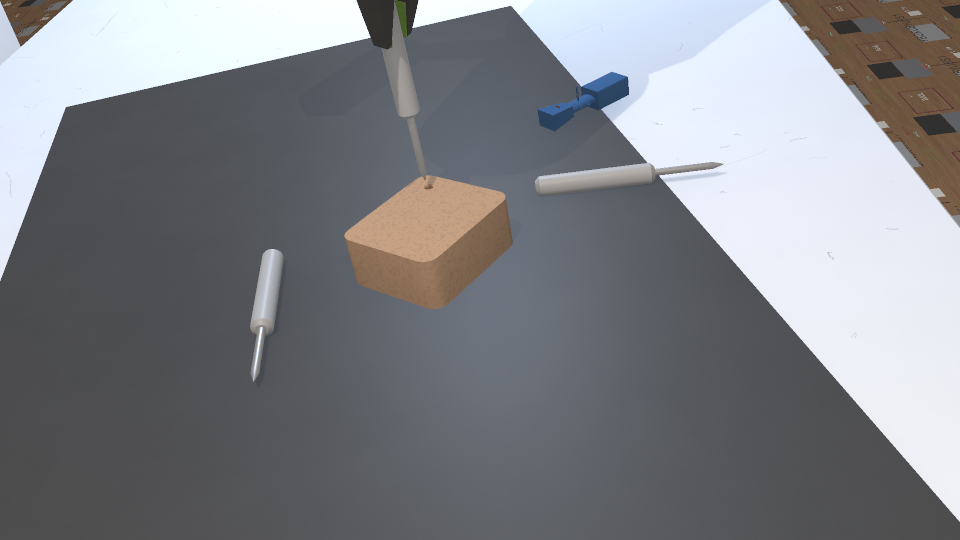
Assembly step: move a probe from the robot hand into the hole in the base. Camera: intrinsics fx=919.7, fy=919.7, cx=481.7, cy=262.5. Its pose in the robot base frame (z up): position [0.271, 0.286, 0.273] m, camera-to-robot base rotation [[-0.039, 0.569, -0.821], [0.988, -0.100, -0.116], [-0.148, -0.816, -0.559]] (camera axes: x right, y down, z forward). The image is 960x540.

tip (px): (425, 180)
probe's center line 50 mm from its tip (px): (400, 78)
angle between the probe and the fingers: 12 degrees
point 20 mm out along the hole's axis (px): (420, 148)
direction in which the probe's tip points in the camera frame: [0.17, 0.81, 0.56]
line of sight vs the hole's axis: 61 degrees
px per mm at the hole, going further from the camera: 1.1
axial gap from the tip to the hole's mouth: 5.3 mm
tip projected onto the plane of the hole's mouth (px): (427, 190)
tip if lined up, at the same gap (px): (426, 176)
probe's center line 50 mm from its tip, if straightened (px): (403, 77)

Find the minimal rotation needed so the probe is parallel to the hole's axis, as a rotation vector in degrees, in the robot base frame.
[-1, 0, 0]

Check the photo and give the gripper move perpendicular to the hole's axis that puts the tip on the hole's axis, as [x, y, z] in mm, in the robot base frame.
[-2.9, 0.4, 0.0]

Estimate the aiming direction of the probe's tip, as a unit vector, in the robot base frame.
[0.00, 0.02, -1.00]

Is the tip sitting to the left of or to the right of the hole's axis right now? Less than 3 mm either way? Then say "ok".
ok

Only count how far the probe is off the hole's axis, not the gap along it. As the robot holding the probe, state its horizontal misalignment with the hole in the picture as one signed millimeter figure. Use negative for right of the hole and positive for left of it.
+1.0 mm

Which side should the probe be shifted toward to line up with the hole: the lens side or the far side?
the far side
